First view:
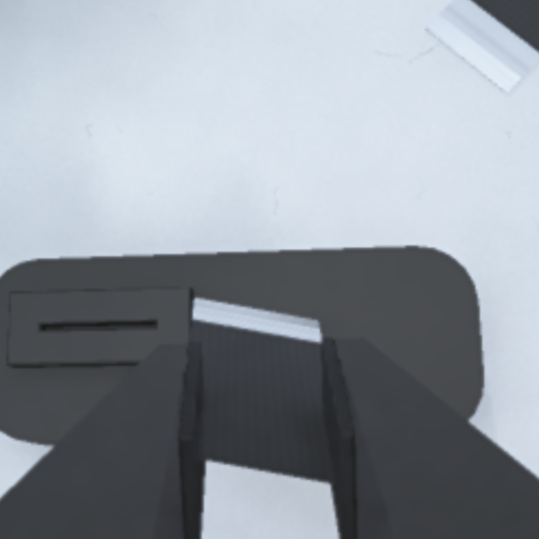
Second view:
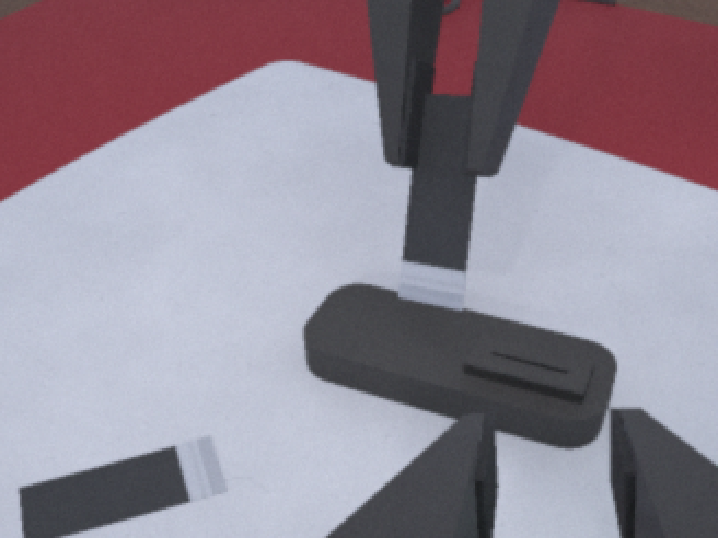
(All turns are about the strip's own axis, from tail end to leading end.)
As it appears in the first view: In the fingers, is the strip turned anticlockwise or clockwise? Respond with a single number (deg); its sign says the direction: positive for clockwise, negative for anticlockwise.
13
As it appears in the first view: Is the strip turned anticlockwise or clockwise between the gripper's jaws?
clockwise
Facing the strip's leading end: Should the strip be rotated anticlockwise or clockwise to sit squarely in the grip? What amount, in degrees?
clockwise, 13°
